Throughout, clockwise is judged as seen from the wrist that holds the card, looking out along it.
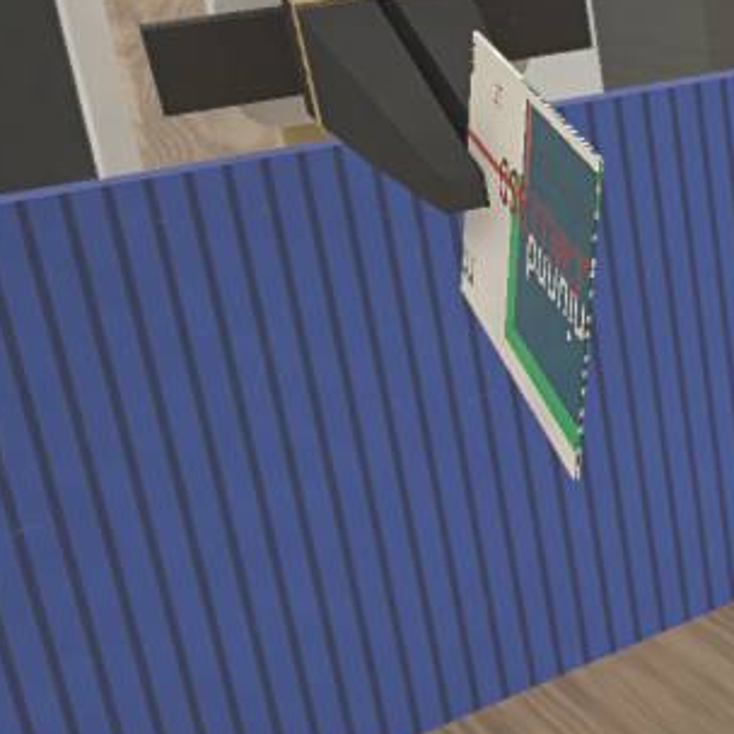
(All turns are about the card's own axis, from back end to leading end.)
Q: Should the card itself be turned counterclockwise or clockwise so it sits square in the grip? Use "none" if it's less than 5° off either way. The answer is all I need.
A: clockwise
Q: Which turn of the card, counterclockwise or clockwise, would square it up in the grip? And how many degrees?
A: clockwise, 12.2°
